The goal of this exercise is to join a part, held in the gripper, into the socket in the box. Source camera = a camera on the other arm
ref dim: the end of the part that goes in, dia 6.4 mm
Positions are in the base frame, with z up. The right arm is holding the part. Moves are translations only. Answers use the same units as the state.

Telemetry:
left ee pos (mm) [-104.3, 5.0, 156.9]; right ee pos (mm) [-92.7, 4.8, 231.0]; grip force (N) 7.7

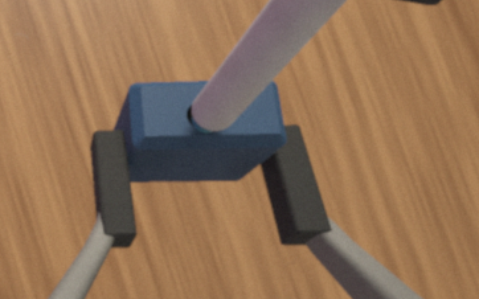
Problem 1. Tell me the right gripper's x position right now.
-92.7
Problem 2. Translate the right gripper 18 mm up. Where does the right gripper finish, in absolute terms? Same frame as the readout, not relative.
[-92.7, 4.8, 249.0]
